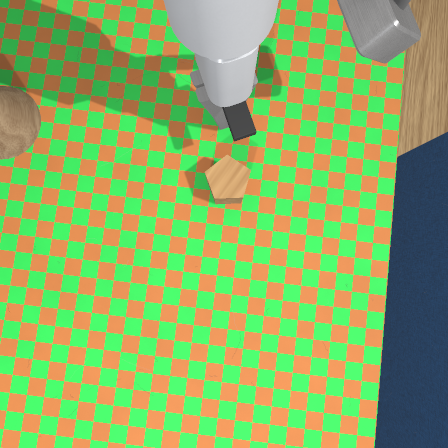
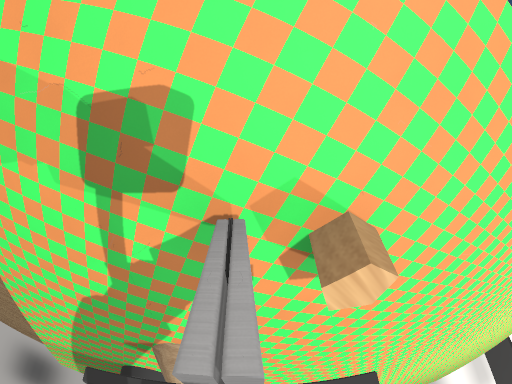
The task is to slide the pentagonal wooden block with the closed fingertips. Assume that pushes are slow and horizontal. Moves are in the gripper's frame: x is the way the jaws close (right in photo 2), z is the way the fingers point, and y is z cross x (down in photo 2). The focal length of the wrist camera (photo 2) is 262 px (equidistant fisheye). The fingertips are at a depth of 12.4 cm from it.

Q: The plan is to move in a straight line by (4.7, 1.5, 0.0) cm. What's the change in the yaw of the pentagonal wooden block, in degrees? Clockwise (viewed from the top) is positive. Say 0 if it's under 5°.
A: 0
